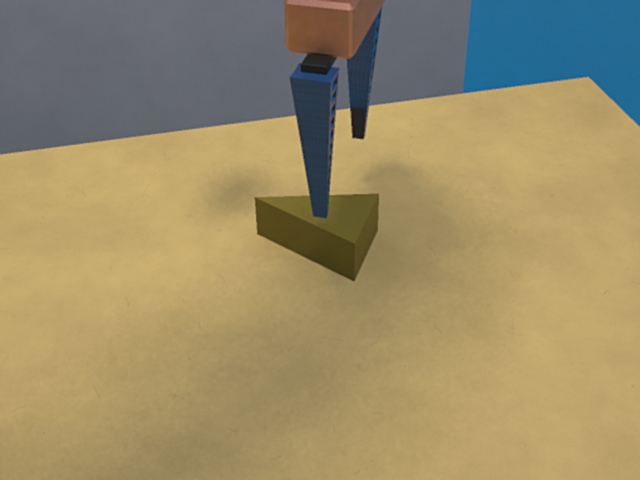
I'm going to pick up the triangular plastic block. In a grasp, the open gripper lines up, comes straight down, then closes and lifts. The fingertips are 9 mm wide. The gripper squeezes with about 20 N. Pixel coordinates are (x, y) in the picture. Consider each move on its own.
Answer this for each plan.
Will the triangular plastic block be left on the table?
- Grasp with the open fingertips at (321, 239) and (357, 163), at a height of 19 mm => Yes.
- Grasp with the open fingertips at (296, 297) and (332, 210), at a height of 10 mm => No.
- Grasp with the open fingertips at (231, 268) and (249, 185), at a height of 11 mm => Yes.
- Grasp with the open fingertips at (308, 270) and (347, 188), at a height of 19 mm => No.
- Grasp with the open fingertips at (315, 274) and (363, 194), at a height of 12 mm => No.
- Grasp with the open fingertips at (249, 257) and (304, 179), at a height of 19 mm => No.
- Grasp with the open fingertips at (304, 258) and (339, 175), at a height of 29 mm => No.
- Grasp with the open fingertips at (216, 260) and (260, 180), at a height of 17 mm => Yes.
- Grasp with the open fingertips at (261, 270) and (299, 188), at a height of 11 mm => No.
